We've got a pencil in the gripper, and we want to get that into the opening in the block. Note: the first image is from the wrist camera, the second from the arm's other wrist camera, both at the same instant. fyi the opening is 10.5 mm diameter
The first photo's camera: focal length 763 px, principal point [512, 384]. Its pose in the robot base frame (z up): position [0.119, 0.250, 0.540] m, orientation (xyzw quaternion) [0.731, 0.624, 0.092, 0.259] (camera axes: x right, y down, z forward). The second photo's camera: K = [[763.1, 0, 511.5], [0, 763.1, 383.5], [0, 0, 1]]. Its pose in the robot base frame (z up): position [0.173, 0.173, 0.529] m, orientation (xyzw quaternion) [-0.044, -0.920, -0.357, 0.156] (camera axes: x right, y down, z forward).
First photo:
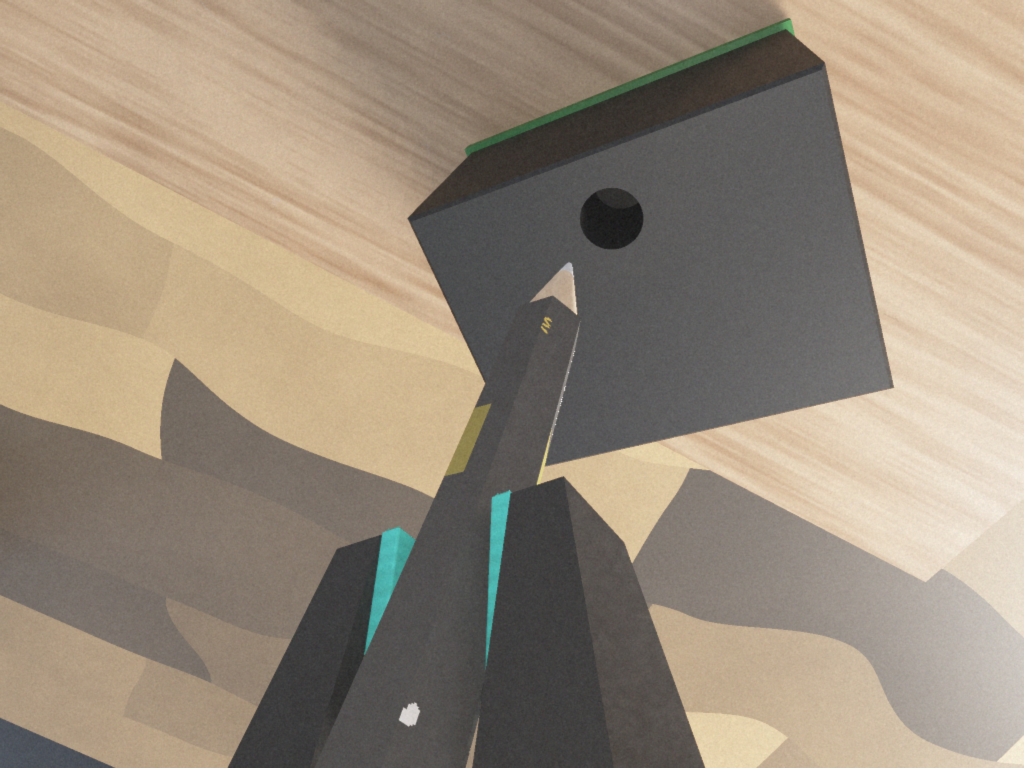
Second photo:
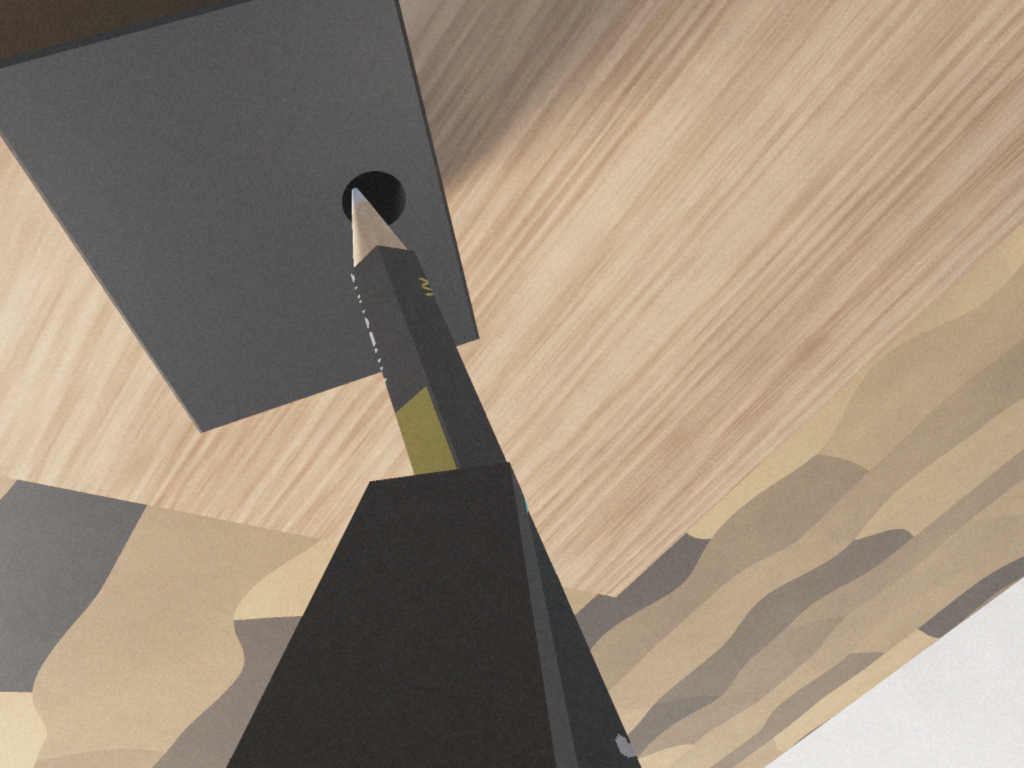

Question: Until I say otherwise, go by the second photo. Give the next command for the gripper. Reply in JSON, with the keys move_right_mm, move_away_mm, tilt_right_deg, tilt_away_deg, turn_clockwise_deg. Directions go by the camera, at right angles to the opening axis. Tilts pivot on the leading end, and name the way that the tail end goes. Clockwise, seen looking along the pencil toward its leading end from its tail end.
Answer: {"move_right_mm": 2.2, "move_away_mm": 7.4, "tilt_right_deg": 0, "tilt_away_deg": 0, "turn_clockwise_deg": 0}
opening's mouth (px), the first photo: [611, 219]
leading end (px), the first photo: [569, 265]
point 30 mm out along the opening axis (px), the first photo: [593, 290]
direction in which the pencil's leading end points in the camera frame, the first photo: [0.19, -0.49, 0.85]
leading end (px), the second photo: [355, 191]
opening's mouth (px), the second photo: [374, 201]
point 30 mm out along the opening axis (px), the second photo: [417, 306]
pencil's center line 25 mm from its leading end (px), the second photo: [390, 284]
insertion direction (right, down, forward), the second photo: [-0.32, -0.64, 0.70]
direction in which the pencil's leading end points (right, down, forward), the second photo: [-0.32, -0.64, 0.70]
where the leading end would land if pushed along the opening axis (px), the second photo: [345, 165]
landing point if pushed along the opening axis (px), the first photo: [575, 247]
